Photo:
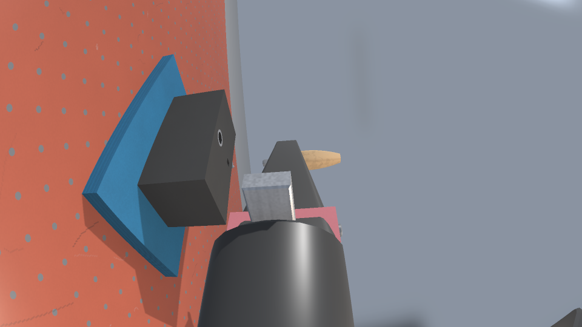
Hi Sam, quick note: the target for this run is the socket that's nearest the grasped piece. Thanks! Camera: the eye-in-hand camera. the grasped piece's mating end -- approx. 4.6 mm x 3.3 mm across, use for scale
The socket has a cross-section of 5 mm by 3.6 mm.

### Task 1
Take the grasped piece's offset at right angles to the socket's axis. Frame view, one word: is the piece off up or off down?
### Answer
down

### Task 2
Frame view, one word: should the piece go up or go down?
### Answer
up

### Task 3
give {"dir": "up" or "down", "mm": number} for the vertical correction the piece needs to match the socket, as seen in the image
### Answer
{"dir": "up", "mm": 2}
